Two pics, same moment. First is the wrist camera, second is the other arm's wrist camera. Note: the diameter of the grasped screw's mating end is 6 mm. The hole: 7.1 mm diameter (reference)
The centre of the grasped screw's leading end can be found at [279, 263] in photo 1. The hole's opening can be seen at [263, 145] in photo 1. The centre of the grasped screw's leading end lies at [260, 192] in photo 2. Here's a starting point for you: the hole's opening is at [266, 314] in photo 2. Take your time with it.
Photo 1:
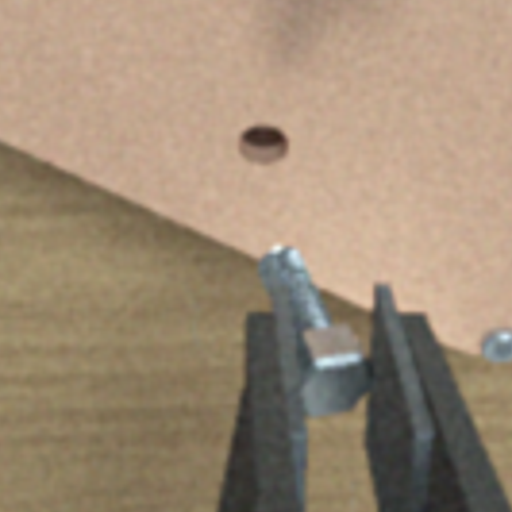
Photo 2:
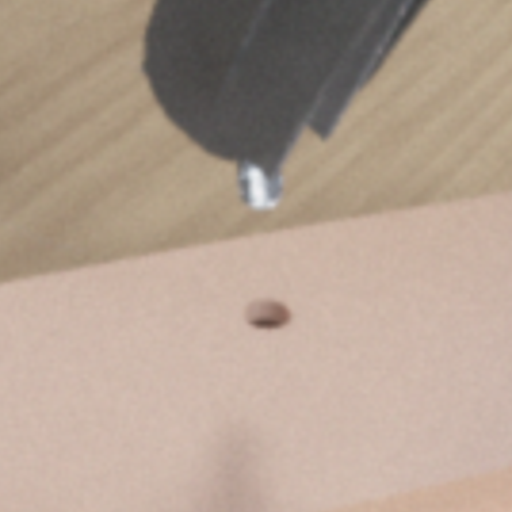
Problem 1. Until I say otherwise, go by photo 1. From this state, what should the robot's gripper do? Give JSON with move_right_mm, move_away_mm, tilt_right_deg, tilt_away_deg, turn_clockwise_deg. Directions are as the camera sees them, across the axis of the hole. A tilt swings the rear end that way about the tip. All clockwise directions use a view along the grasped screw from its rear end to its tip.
{"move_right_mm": -2.5, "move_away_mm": -1.1, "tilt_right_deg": -17, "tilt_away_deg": 5, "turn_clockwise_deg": 0}
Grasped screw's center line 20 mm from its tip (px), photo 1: [328, 372]
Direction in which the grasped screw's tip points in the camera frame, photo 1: [-0.25, -0.68, 0.69]
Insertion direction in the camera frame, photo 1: [0.05, -0.76, 0.64]
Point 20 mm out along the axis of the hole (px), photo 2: [277, 195]
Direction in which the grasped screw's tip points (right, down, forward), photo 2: [0.11, 0.43, 0.89]
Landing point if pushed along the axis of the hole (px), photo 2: [250, 319]
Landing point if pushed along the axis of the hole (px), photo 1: [281, 151]
